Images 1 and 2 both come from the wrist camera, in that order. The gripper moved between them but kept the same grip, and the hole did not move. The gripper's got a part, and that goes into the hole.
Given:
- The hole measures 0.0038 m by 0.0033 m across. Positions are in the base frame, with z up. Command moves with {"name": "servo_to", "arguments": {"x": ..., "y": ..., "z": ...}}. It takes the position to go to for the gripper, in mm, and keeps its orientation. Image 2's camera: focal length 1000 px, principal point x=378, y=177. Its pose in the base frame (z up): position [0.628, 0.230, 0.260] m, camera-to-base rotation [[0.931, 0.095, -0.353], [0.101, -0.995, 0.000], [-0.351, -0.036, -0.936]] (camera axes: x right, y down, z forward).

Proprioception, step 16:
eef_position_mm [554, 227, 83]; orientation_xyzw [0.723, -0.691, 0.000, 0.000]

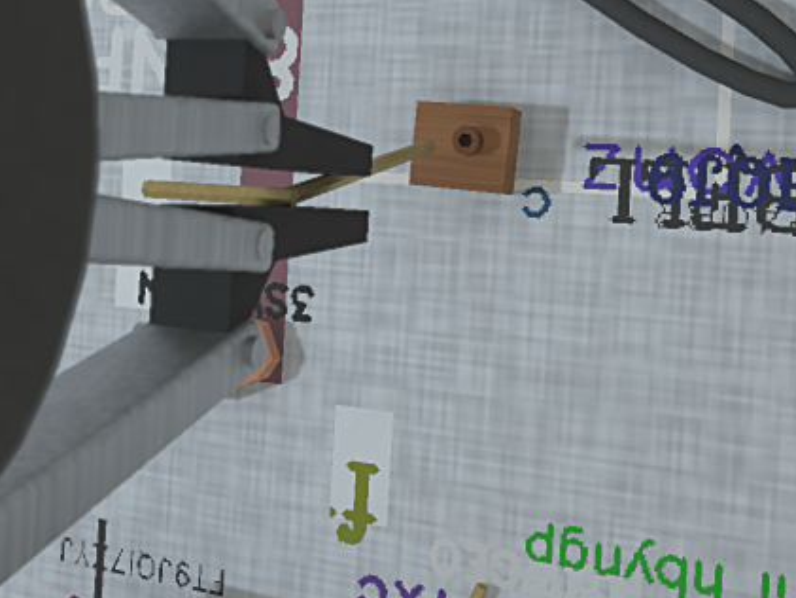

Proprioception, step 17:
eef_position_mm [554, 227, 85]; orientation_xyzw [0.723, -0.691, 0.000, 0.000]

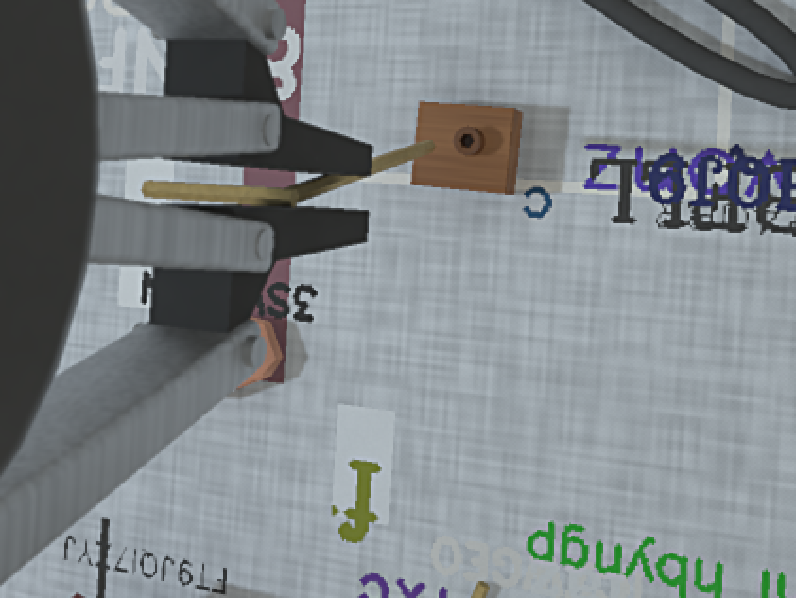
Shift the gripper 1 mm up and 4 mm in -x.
{"name": "servo_to", "arguments": {"x": 550, "y": 227, "z": 86}}

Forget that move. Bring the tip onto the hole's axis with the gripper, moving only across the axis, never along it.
{"name": "servo_to", "arguments": {"x": 560, "y": 230, "z": 85}}
